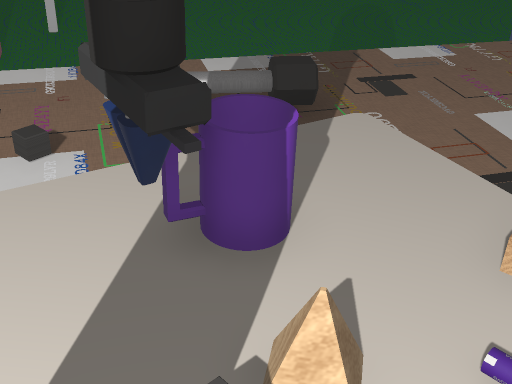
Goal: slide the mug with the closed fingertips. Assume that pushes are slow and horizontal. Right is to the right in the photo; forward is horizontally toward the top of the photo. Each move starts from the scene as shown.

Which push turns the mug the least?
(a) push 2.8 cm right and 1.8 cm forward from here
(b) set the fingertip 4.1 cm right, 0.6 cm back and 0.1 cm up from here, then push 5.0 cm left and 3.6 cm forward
(a)
